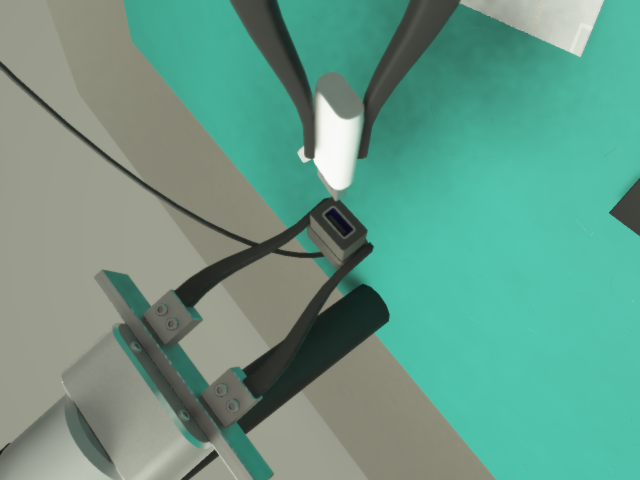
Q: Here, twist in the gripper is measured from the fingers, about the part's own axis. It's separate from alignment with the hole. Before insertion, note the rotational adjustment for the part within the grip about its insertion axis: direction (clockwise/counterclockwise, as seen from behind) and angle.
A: Clockwise, 32°
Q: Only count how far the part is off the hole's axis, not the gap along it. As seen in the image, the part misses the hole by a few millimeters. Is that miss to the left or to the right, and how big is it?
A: To the left, 3.8 mm
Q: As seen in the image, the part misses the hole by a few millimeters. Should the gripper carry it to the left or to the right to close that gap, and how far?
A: To the right, 3.8 mm
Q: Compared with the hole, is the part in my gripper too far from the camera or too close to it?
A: It's too far from the camera.
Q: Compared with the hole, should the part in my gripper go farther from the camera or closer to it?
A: It should go closer to the camera.
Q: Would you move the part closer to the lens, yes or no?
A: Yes
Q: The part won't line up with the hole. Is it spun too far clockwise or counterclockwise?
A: It's spun 8° too far clockwise.
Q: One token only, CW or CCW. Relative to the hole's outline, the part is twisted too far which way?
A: CW
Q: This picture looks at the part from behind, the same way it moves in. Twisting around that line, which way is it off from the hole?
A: Clockwise.
